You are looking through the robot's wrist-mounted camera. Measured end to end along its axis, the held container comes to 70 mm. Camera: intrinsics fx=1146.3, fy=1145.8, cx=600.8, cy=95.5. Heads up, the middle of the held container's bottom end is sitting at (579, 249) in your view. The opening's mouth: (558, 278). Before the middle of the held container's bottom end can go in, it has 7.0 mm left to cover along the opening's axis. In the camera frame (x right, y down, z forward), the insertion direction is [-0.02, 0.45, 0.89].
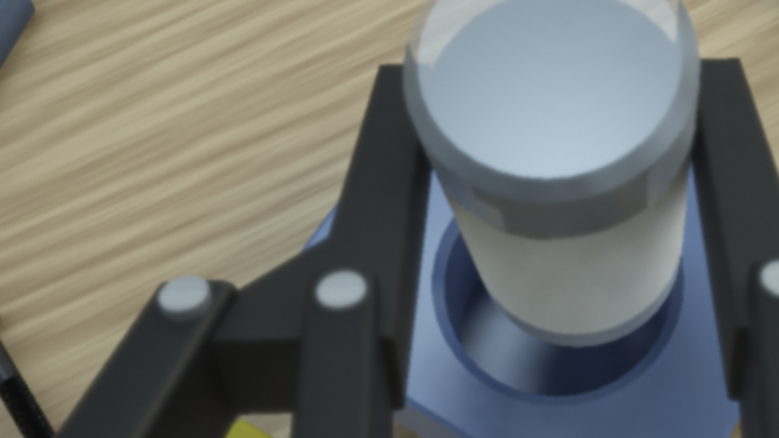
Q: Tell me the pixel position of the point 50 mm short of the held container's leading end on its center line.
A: (561, 127)

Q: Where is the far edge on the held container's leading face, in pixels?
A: (578, 168)

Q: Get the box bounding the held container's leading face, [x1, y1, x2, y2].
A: [492, 168, 667, 336]

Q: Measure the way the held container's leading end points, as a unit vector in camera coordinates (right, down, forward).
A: [0.03, 0.43, 0.90]

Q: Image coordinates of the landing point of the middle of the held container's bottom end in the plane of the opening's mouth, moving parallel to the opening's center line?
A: (579, 263)

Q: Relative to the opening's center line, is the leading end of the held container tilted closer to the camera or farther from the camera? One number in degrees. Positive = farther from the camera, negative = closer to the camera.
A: 2

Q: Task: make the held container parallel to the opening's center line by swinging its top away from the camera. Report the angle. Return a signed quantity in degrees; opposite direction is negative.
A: 2

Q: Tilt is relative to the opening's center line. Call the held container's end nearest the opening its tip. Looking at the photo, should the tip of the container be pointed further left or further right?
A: It should be pointed further left.

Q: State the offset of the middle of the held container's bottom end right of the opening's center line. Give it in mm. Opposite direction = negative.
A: 3.7

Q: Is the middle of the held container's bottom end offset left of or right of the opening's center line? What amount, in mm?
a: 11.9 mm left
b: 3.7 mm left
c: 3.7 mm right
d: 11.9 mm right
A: c

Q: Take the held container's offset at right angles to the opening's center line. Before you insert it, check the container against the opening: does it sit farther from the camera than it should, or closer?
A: Farther
